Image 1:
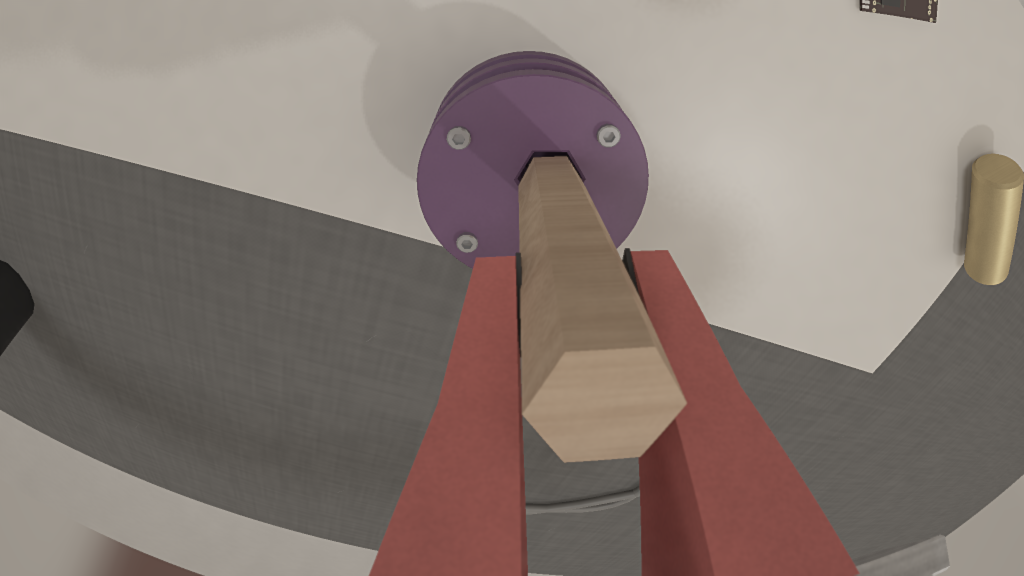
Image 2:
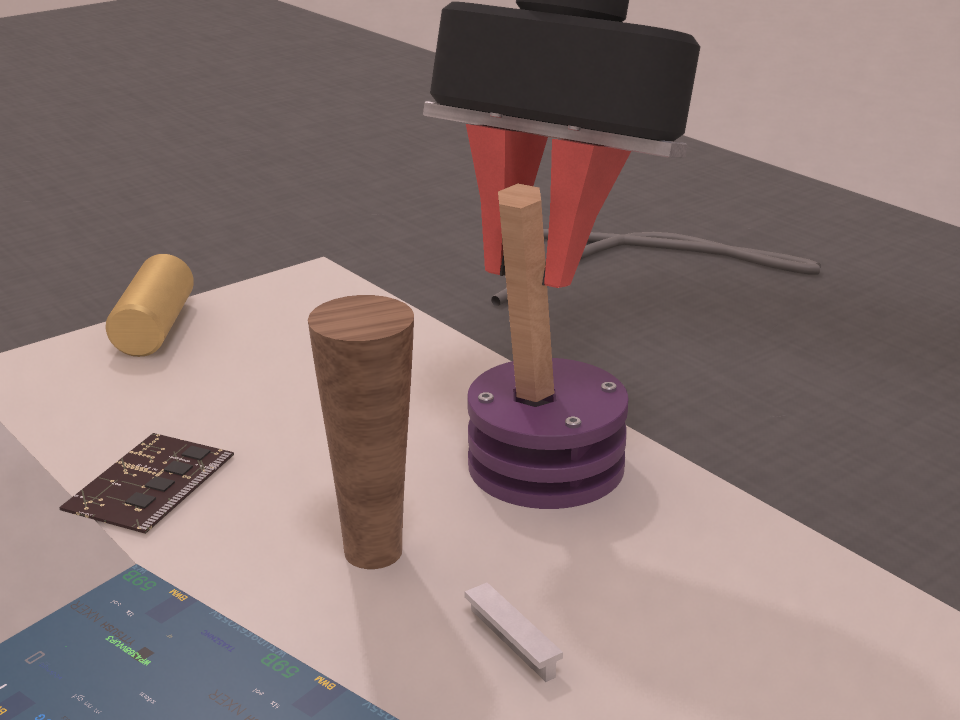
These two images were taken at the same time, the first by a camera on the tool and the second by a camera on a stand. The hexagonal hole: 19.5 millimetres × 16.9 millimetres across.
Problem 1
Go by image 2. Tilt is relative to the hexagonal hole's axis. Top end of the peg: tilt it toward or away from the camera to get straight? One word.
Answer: away
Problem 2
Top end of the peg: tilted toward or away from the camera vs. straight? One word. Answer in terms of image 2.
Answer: toward
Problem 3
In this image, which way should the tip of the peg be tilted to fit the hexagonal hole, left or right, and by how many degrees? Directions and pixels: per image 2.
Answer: Left, 4 degrees
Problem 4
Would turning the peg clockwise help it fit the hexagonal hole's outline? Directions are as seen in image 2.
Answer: Yes.
